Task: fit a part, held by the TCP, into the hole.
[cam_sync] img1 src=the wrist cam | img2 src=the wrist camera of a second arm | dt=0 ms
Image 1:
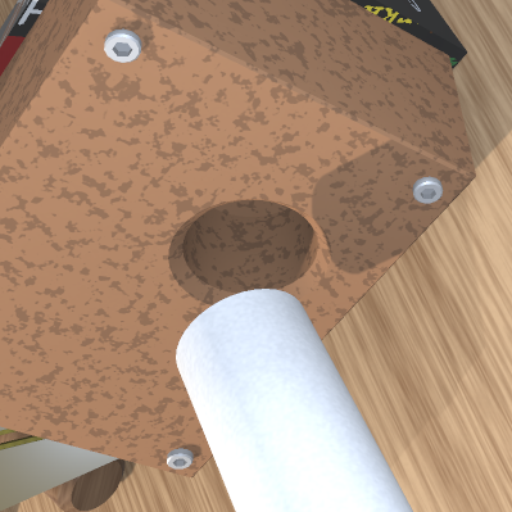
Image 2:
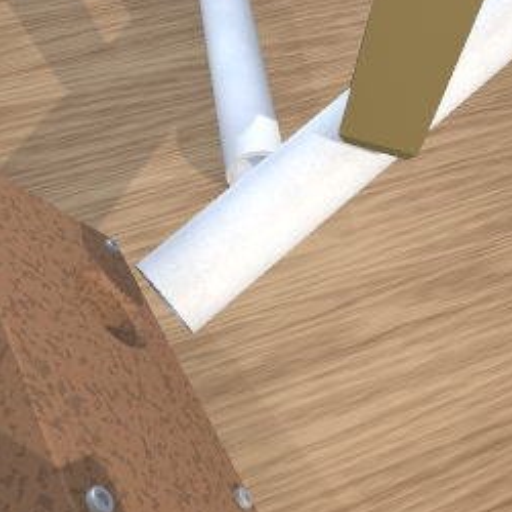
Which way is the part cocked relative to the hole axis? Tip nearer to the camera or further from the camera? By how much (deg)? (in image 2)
Nearer, 19°
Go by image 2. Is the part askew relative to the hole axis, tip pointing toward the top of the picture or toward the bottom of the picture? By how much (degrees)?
Down, 1°
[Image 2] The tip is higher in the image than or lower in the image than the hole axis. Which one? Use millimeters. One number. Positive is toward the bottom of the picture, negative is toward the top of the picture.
6.5
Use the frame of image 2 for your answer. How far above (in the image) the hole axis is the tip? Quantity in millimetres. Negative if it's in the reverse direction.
-6.5
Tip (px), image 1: [242, 339]
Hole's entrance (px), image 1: [251, 257]
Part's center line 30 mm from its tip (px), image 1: [315, 494]
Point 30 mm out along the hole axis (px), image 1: [249, 415]
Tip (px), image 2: [164, 299]
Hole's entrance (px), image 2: [112, 305]
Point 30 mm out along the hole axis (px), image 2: [211, 224]
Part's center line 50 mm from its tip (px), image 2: [325, 163]
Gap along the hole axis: 10.9 mm
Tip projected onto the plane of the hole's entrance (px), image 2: [128, 328]
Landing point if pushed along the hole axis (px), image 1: [243, 286]
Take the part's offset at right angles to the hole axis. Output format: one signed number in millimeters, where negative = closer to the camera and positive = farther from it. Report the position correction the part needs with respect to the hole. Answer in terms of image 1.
-6.6
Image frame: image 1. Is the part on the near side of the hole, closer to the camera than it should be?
No
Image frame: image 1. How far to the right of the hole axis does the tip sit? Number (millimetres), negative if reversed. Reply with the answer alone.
-1.0
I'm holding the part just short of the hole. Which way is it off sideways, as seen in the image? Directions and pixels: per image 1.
Left.
